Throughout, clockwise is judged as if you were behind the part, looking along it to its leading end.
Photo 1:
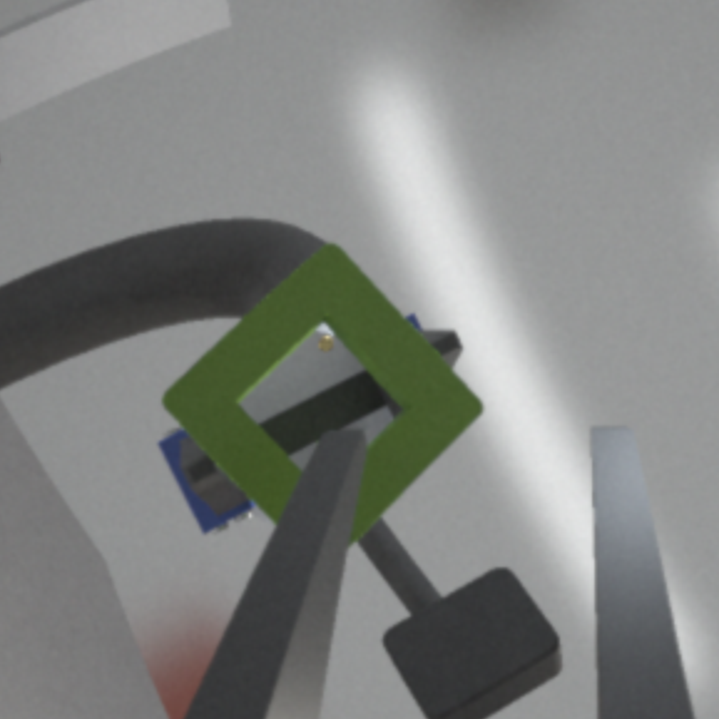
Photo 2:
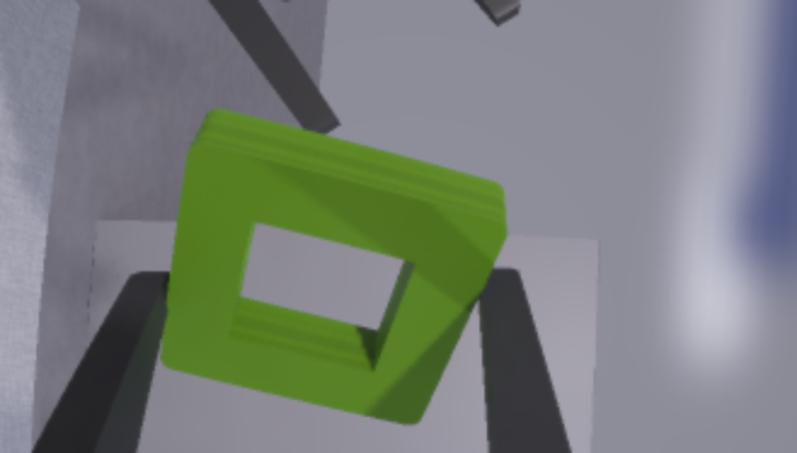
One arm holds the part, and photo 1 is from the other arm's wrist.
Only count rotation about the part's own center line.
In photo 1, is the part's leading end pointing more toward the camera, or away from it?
Toward

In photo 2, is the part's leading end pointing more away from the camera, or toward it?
Away

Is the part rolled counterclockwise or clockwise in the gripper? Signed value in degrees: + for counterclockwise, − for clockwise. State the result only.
-17.0
